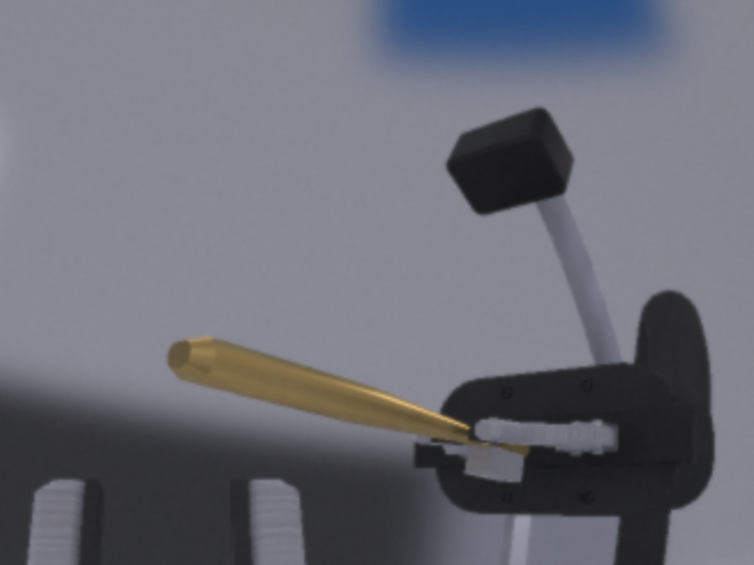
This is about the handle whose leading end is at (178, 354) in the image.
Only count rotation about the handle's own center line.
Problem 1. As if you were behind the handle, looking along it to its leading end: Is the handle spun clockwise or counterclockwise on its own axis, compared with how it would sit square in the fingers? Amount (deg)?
counterclockwise, 4°
